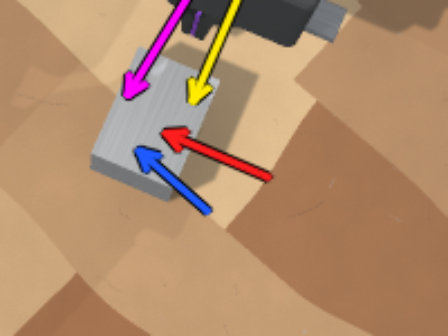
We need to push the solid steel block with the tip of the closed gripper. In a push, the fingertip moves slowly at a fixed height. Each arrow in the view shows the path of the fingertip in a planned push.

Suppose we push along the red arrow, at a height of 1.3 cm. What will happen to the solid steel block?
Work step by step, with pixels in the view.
The push goes from (268, 177) to (165, 133).
In the view, it goes mostly left.
The center of mass is at (153, 125).
The push's line passes through the center of mass.
Pushing left, through the center of mass, slides it with almost no turn.
Answer: It slides along with almost no turn.
